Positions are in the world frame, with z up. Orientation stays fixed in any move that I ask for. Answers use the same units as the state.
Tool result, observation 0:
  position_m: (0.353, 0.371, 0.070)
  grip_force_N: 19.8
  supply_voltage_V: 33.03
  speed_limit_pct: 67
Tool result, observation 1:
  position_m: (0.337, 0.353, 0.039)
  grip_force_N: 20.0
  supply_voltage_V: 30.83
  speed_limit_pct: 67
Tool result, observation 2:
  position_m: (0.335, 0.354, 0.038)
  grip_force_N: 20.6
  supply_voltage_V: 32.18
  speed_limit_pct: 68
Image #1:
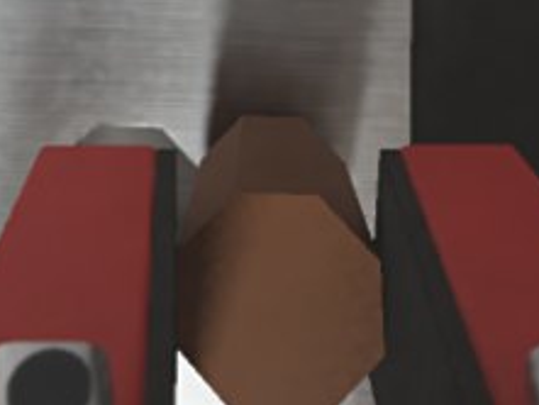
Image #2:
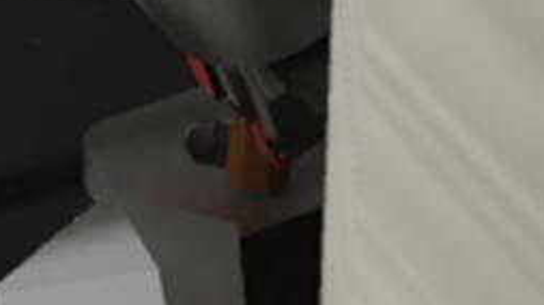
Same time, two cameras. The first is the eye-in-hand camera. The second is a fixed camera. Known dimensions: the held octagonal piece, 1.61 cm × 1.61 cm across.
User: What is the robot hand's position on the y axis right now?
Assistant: 0.354
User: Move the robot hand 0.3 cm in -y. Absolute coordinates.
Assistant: (0.335, 0.351, 0.038)
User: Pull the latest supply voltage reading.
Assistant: 32.18 V
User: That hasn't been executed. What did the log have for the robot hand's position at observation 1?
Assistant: (0.337, 0.353, 0.039)
